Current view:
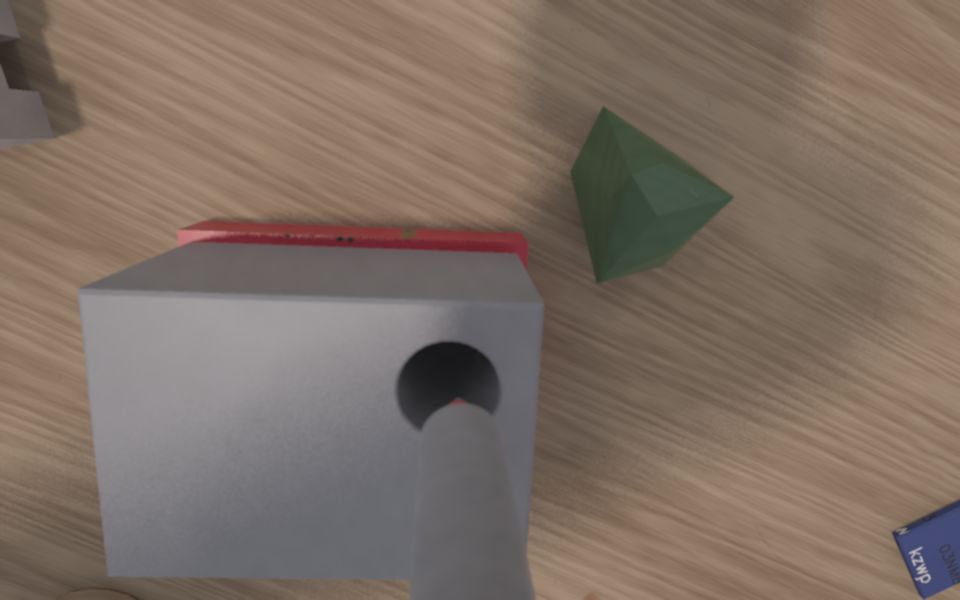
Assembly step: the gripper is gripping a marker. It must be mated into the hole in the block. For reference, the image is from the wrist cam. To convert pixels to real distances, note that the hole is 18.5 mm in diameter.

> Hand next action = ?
It's lined up and straight, so guide it straight in.
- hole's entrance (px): (448, 391)
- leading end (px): (458, 401)
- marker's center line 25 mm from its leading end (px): (462, 467)
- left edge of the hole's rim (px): (396, 392)
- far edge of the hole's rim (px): (449, 438)
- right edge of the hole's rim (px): (500, 390)
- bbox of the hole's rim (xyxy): [397, 342, 500, 438]
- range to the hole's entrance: 11.9 cm
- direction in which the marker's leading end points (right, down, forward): [-0.06, -0.23, 0.97]
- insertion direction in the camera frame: [-0.04, -0.24, 0.97]
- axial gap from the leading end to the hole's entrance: 0 mm
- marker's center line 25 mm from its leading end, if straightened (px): (459, 469)
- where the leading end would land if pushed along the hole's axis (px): (458, 400)
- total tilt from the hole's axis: 1.2°
